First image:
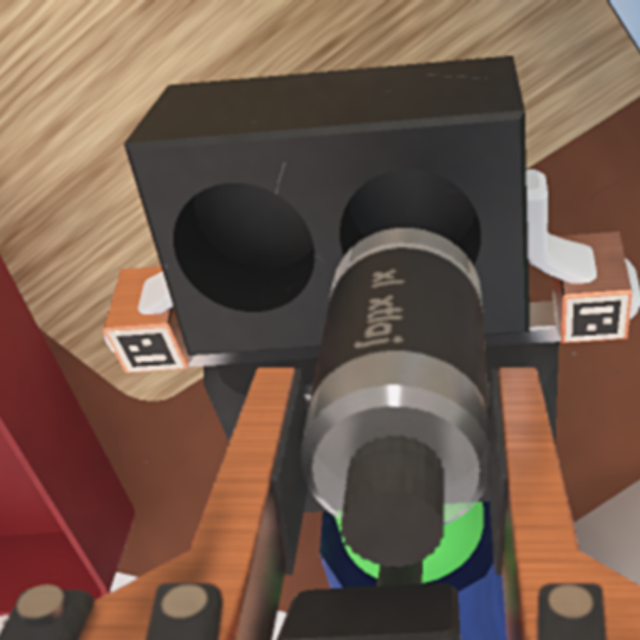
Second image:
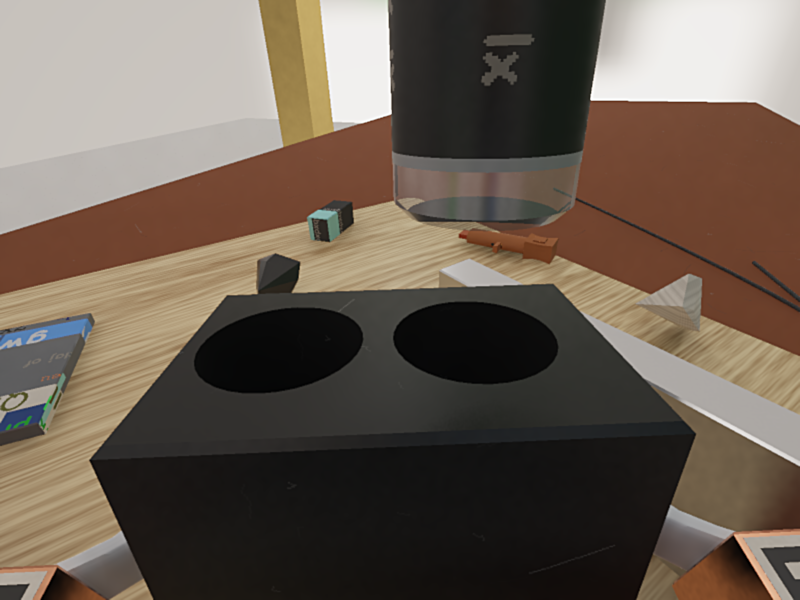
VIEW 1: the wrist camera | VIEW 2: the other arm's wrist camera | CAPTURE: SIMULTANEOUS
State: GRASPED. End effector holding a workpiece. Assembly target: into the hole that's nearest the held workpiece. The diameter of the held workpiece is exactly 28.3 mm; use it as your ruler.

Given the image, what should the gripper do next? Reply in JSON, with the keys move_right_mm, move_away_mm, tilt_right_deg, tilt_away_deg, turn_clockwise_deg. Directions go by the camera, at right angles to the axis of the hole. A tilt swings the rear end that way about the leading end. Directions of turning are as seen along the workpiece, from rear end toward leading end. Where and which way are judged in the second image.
{"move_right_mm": 0.0, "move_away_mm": 0.0, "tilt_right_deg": 0, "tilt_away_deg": 0, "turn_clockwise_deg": 0}
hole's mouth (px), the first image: (410, 238)
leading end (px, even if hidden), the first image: (407, 292)
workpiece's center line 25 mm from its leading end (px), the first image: (402, 363)
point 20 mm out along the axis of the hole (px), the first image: (407, 283)
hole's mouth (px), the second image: (473, 335)
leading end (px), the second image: (480, 210)
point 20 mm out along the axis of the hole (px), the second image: (479, 232)
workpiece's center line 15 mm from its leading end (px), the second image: (486, 110)
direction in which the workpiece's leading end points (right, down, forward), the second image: [0.02, 0.91, 0.42]
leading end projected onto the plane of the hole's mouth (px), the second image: (473, 335)
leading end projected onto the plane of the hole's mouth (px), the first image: (410, 238)
